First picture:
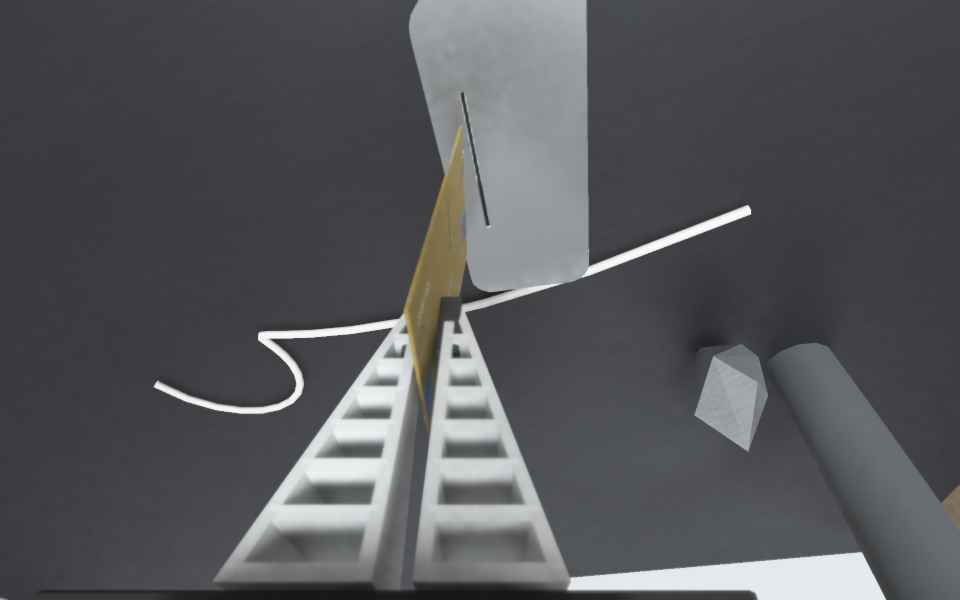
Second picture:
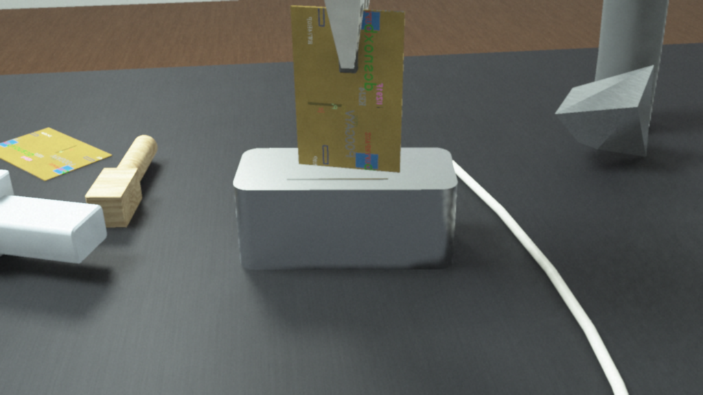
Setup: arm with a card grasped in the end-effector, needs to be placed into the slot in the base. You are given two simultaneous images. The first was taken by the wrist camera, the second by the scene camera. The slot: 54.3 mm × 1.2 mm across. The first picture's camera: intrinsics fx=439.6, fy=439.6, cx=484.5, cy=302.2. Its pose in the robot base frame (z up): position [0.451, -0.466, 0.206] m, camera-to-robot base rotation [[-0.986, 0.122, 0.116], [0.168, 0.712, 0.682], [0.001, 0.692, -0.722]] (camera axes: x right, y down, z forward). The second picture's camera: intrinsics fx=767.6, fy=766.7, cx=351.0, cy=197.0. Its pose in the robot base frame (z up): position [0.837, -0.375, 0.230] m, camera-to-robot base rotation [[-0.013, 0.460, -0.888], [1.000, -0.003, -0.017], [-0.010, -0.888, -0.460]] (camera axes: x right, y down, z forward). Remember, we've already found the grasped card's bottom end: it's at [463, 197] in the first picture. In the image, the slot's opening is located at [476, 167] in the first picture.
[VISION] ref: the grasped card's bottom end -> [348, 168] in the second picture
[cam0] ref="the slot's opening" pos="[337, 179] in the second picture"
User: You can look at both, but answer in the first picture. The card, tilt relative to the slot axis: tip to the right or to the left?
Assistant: right
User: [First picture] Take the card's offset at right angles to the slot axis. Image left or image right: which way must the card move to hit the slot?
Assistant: Image right
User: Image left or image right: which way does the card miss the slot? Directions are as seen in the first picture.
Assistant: Image left
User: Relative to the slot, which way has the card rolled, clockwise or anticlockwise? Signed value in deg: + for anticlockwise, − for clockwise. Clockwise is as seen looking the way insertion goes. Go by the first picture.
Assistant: -10
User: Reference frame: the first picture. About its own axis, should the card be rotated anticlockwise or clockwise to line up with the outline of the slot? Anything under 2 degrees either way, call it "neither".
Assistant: anticlockwise
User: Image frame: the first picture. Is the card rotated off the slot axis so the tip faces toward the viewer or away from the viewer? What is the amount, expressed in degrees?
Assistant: toward, 1 degree
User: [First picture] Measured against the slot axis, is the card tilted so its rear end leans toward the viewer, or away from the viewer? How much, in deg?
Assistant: away, 1 degree
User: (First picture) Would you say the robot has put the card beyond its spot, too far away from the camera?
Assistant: Yes
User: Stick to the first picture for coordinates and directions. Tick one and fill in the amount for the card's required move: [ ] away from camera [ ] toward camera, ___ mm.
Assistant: Toward camera, 7.7 mm
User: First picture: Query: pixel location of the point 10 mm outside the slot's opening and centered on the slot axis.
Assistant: [476, 180]
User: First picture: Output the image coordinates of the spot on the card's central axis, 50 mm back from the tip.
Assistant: [443, 287]
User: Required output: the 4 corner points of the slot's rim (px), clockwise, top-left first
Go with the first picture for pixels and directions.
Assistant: [460, 96], [464, 95], [489, 224], [486, 224]
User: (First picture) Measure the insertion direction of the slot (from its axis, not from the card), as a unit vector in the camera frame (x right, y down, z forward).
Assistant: [0.00, -0.69, 0.72]
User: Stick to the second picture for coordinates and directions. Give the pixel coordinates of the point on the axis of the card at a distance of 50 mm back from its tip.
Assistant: [347, 80]
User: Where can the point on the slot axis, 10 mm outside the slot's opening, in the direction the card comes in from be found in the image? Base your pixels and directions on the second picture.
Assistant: [336, 162]
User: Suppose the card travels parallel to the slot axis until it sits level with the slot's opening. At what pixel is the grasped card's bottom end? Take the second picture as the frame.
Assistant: [349, 184]
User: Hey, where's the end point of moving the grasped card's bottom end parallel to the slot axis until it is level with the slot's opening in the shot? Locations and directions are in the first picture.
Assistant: [464, 184]
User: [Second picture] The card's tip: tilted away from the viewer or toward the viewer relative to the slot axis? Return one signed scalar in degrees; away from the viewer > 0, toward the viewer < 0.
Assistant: 5
